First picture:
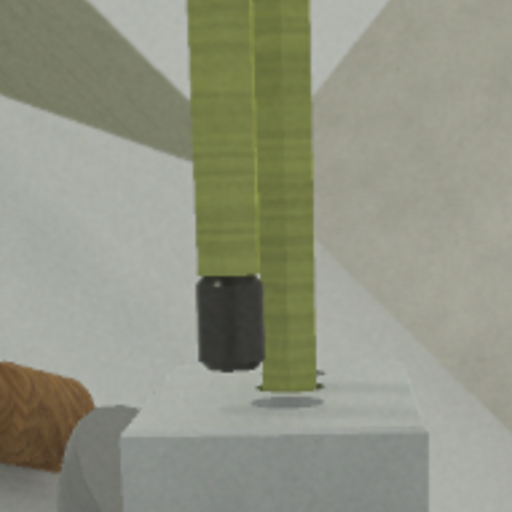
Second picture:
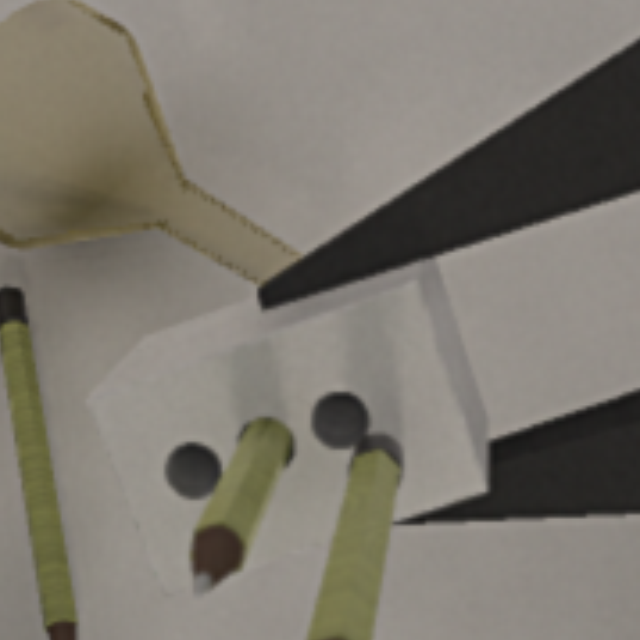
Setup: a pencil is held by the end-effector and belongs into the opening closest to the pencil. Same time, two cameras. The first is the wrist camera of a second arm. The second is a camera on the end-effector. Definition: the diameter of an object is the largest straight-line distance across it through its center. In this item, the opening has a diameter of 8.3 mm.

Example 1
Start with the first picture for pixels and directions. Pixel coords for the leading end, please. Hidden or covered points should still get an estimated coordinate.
(232,368)
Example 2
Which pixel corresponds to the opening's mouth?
(287,402)
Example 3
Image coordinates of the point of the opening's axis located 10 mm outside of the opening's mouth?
(285,311)
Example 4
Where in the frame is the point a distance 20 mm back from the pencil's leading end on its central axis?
(225,175)
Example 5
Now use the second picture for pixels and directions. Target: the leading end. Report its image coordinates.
(378,457)
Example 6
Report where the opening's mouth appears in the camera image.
(340,420)
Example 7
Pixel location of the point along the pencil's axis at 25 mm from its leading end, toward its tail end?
(368,505)
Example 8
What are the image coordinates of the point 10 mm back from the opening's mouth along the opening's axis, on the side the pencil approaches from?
(334,437)
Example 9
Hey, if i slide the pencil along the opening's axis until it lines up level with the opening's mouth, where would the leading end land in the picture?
(380,449)
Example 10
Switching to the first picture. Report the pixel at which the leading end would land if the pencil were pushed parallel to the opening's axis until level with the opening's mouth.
(233,409)
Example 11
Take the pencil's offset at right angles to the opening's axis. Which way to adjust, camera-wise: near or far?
Far.
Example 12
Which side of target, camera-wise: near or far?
Near.
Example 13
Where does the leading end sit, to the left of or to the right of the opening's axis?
Left
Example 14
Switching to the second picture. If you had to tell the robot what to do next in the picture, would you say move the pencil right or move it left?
I'd say move it left.
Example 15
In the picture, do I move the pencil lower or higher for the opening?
Move it higher in the picture.
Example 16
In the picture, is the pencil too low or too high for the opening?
It's too low in the picture.
